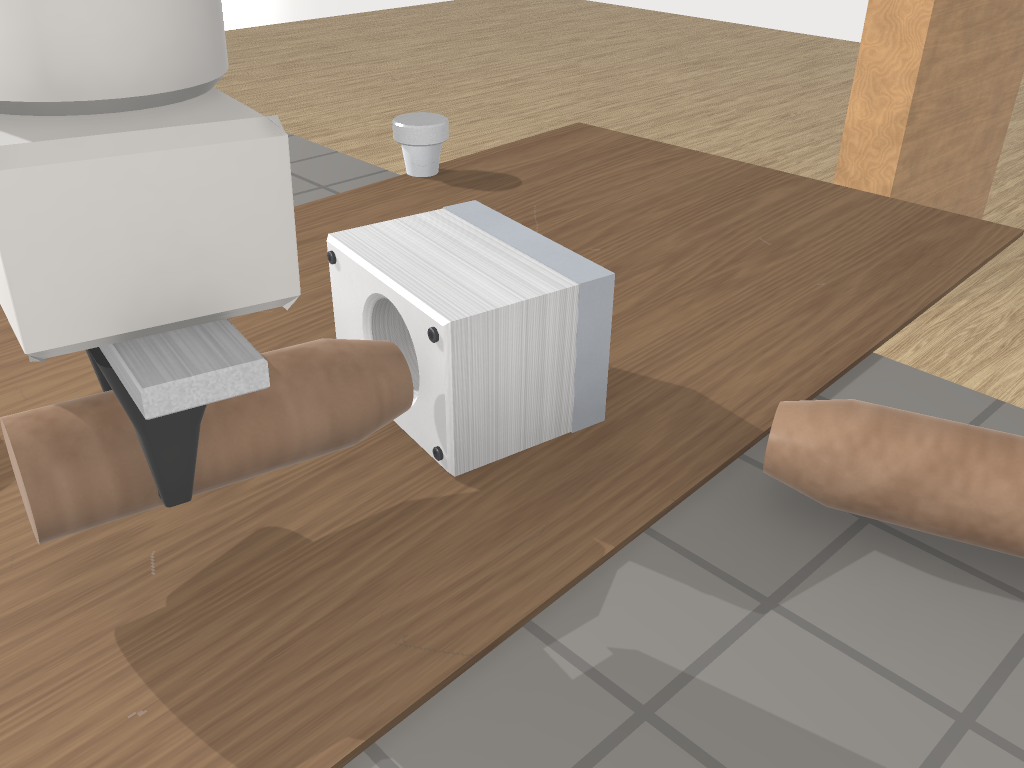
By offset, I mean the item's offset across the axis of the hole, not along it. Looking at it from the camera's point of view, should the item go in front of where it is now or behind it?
behind

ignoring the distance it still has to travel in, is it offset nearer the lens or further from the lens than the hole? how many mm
nearer the lens, 15.6 mm

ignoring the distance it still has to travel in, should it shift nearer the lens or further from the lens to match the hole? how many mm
further from the lens, 15.6 mm

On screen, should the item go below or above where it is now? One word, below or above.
above

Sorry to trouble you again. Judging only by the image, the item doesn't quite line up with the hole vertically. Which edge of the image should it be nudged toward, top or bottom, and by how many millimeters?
Top, 7.2 mm

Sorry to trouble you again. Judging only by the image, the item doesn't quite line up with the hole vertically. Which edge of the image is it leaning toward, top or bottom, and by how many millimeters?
Bottom, 7.2 mm

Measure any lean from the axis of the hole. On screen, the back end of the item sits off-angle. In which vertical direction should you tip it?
Down

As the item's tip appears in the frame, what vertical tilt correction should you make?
Tip tilted up
